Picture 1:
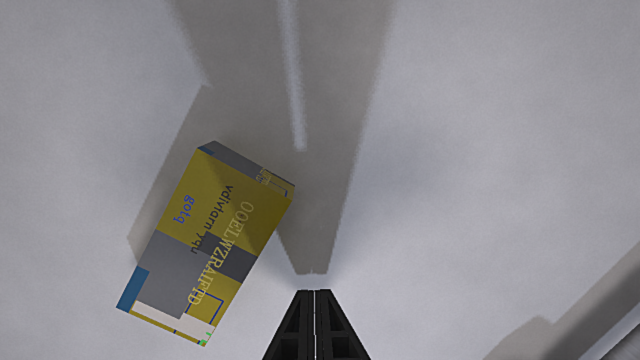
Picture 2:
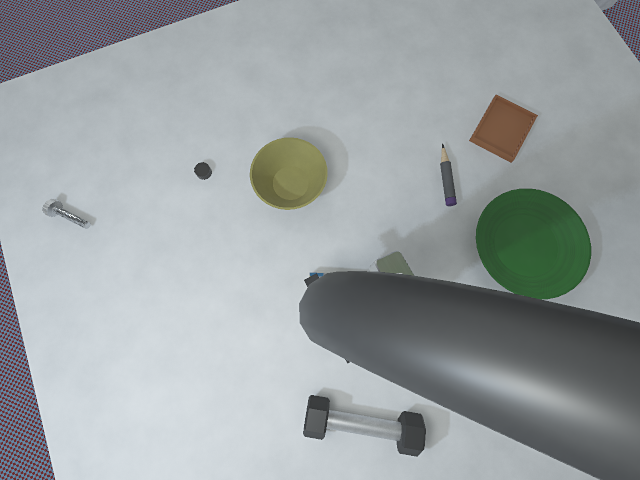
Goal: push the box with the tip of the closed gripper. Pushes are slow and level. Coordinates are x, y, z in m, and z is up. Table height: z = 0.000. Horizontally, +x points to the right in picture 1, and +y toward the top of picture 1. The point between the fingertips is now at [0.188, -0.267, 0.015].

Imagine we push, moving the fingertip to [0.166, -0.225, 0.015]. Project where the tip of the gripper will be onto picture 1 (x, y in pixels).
[255, 210]

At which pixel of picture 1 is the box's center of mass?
[209, 243]

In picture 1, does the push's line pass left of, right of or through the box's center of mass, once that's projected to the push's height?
Right of it

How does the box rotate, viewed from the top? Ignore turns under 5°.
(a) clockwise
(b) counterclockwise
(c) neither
b
